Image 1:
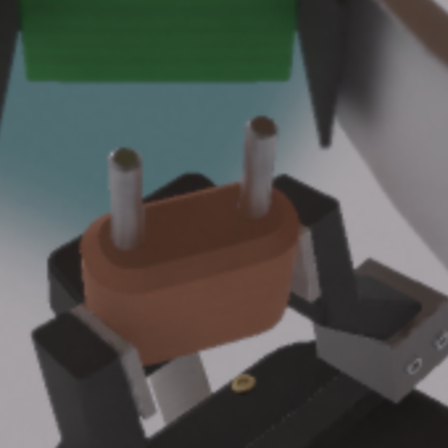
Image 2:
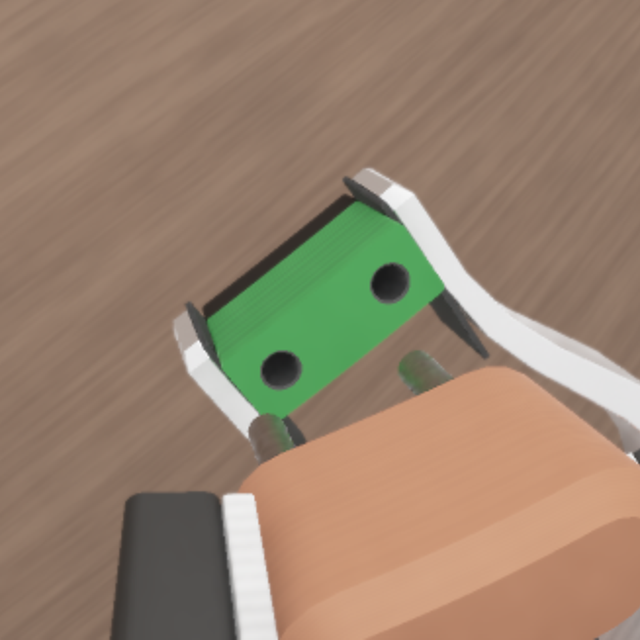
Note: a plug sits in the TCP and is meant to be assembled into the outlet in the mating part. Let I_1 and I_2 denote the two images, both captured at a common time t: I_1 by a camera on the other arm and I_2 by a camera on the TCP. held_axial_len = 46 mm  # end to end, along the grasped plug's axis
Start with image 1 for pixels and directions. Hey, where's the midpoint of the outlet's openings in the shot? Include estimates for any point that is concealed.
(158, 48)

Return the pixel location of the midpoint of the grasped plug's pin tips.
(195, 141)

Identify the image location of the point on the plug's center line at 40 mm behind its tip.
(188, 301)

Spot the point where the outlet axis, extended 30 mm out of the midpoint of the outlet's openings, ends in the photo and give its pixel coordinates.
(158, 200)

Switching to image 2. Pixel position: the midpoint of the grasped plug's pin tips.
(340, 397)

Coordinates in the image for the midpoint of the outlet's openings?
(336, 327)

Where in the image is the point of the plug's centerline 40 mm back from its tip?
(468, 591)

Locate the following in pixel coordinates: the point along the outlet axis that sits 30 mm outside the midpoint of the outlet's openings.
(408, 414)

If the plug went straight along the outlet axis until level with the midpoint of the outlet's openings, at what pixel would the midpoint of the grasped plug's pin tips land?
(309, 350)

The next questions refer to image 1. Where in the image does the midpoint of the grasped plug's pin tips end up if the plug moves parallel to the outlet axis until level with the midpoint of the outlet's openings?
(198, 49)

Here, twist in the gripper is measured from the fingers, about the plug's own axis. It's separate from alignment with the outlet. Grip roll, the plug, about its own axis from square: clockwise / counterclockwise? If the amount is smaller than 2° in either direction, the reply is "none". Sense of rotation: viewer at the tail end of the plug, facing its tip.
counterclockwise

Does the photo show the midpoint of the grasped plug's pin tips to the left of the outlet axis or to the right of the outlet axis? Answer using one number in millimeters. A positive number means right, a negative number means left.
5

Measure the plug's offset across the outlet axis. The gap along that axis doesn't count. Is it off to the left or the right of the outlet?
right

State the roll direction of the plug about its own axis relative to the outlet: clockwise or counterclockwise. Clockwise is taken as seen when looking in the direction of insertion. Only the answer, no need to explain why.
clockwise

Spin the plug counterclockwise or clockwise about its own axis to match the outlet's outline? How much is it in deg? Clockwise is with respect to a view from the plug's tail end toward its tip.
counterclockwise, 17°

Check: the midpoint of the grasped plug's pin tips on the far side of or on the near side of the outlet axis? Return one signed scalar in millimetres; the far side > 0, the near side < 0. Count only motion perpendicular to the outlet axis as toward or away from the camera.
0
